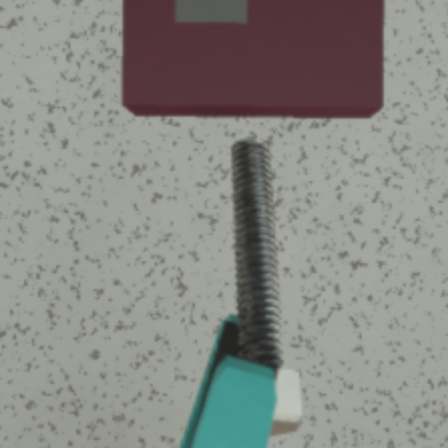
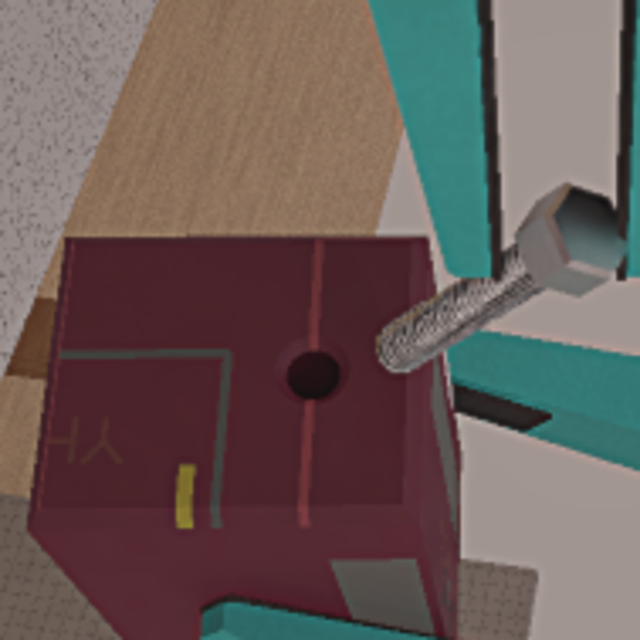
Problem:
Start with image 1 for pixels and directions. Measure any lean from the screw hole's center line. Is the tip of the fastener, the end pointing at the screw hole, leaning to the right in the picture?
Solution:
No

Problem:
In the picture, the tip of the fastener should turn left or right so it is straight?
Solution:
right

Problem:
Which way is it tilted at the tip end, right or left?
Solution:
left

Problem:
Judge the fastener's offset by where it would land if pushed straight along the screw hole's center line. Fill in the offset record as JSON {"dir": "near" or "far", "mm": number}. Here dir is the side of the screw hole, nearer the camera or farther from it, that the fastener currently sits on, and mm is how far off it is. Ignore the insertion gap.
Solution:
{"dir": "near", "mm": 7}

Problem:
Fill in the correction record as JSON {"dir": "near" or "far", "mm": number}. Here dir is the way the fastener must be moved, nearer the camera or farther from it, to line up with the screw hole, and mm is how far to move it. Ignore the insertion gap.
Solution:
{"dir": "far", "mm": 7}

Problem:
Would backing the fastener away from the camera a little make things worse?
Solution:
No

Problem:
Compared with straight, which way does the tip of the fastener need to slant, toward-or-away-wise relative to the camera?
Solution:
Toward the camera

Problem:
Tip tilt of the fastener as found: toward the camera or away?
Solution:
As found, the tip is tilted 35° away from the camera.

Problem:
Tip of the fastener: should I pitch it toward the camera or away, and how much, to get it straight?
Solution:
Toward, 35°
